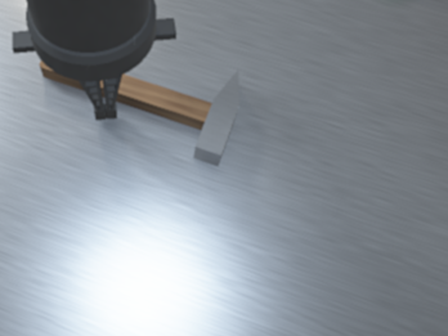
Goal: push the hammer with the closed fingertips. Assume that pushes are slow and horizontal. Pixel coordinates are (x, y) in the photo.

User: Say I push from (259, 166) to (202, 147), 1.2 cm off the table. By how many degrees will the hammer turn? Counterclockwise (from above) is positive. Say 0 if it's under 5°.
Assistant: -28

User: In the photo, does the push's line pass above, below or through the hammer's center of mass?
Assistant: Below it

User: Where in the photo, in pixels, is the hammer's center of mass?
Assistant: (209, 118)

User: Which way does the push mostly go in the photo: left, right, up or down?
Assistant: left
